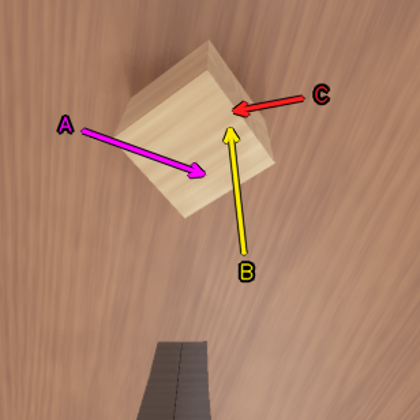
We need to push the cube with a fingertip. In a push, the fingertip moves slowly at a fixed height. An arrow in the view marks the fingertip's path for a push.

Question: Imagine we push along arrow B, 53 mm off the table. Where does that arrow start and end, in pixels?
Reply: From (243, 252) to (230, 129)

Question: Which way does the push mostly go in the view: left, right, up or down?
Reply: up

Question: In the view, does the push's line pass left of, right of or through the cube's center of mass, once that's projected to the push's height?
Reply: Right of it

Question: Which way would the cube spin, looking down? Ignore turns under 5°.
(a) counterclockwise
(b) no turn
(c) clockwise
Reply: a
